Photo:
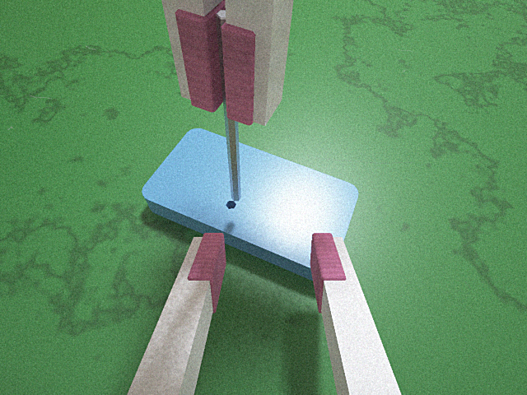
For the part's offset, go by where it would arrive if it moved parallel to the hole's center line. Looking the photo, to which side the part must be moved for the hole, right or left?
Left

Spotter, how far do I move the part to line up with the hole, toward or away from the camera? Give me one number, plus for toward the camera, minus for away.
-4 mm

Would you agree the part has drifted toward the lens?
Yes

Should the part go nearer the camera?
No
